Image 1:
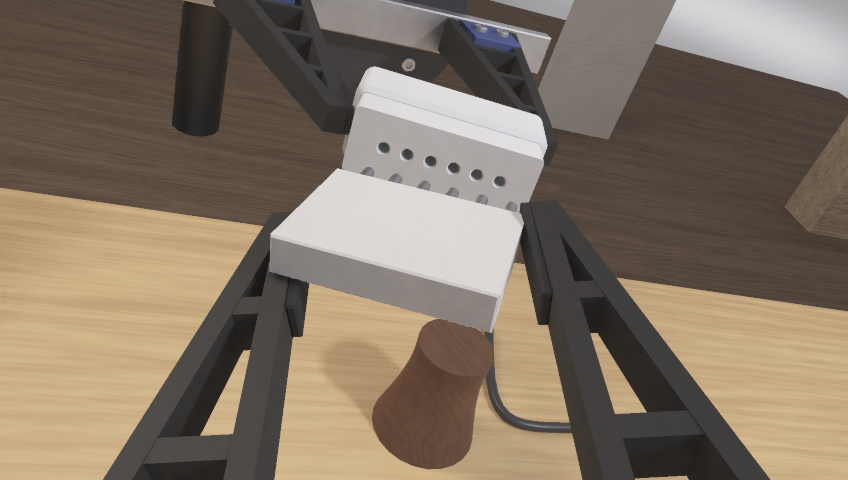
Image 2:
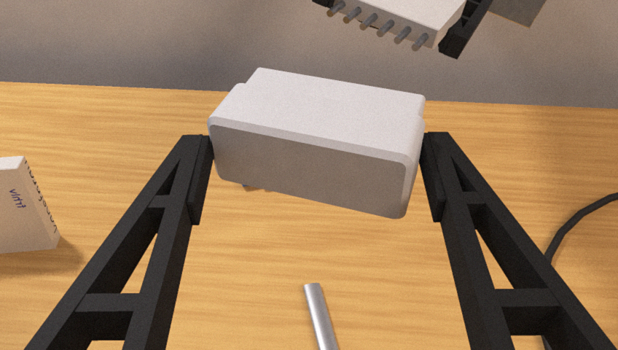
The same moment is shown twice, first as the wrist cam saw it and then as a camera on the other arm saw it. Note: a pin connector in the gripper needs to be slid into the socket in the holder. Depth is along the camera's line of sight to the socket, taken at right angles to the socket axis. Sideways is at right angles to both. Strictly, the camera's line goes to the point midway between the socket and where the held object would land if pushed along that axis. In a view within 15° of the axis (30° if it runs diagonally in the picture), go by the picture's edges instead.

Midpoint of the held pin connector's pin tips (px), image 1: (439, 189)
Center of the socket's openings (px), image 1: (441, 165)
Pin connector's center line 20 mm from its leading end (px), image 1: (405, 242)
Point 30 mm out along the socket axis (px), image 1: (433, 236)
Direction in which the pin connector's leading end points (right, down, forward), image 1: [0.25, -0.45, 0.85]
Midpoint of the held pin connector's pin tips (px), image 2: (371, 30)
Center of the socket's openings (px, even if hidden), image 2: (337, 107)
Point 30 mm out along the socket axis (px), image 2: (367, 48)
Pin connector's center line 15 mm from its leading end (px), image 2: (393, 9)
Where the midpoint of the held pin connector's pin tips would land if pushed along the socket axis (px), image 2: (343, 82)
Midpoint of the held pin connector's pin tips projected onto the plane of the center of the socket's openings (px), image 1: (445, 132)
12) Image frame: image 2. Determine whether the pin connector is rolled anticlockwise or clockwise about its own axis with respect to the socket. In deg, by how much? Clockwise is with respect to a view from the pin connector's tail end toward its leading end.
Anticlockwise, 8°
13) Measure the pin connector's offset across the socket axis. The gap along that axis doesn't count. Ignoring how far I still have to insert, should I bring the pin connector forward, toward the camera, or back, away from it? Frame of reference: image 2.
I should bring it back.
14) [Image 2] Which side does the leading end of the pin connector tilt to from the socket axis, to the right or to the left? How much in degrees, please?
Left, 11°
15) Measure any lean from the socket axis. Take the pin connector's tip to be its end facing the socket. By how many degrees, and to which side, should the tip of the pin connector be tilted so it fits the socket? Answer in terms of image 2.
11° to the right
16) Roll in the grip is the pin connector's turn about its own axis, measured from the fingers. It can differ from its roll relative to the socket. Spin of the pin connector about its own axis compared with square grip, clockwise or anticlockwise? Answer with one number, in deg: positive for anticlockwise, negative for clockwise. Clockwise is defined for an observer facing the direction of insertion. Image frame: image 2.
-10
